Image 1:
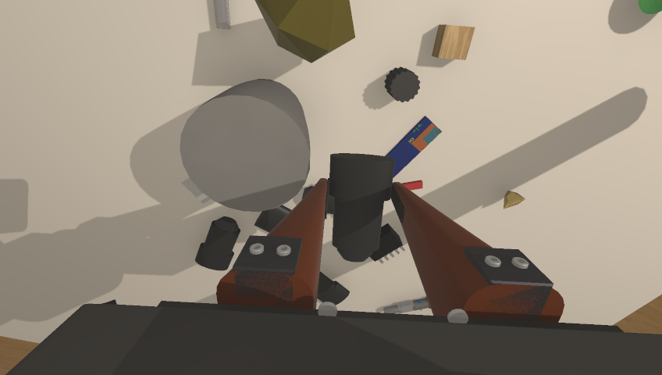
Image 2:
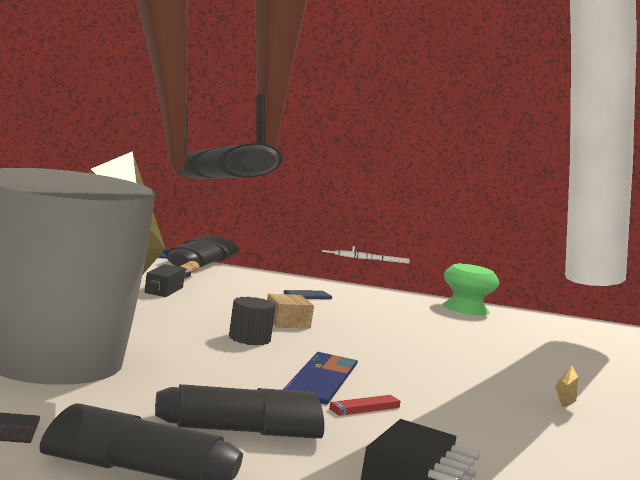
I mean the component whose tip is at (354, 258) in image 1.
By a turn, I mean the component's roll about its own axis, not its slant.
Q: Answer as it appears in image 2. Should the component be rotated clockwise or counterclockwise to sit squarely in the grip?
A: clockwise
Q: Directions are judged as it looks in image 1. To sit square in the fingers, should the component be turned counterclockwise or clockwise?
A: counterclockwise
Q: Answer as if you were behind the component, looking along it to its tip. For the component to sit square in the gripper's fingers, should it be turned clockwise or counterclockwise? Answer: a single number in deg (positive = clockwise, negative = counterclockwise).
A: -5
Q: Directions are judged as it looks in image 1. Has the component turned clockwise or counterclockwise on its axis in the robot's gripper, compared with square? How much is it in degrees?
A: 5° clockwise
